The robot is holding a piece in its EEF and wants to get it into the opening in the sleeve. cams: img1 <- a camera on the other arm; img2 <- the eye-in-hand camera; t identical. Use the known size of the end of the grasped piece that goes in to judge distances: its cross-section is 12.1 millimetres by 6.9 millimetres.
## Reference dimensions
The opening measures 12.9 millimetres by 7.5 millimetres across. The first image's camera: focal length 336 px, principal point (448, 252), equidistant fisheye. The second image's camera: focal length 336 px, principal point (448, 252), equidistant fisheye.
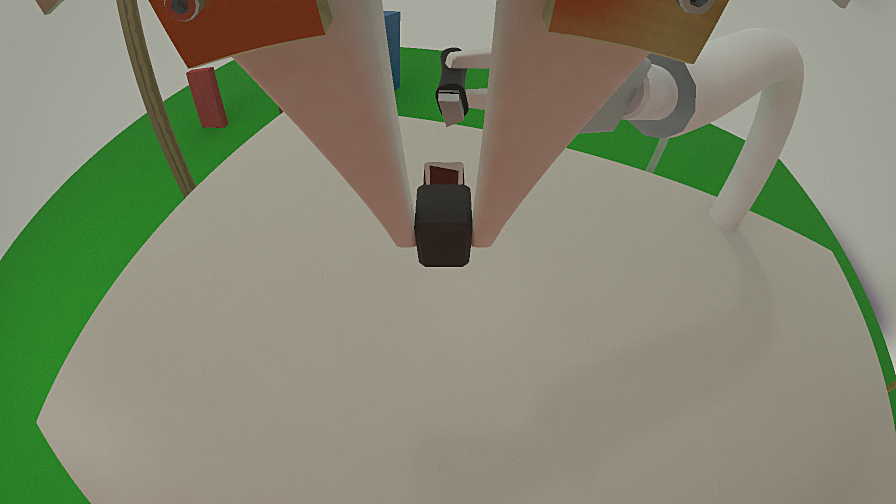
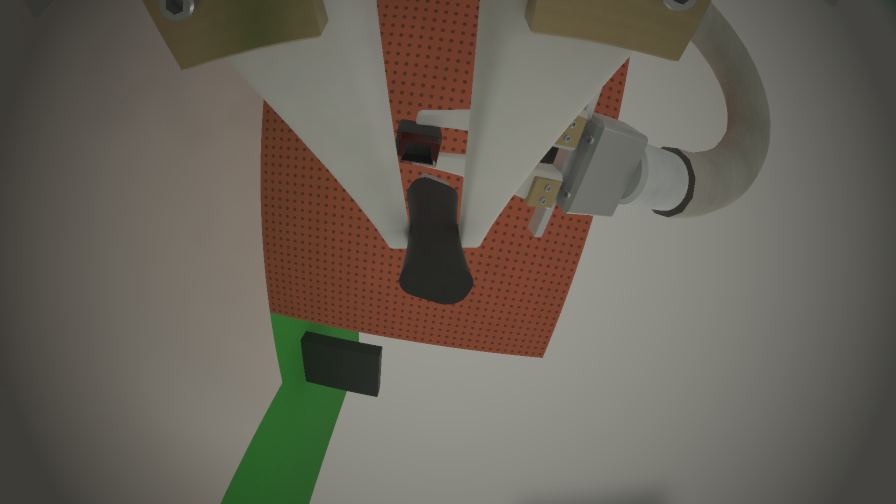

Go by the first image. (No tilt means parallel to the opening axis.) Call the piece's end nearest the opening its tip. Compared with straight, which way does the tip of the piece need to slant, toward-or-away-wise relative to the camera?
Away from the camera
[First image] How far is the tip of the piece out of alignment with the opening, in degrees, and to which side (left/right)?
2 degrees, left
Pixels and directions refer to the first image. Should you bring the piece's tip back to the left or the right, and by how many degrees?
The right, 2°
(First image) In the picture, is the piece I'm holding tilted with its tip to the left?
Yes
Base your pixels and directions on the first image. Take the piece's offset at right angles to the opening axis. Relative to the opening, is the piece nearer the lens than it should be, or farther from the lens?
Nearer
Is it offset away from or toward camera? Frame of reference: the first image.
Toward
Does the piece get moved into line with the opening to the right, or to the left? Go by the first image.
left
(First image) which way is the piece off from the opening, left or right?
right
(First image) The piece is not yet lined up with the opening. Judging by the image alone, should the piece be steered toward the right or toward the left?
Toward the left
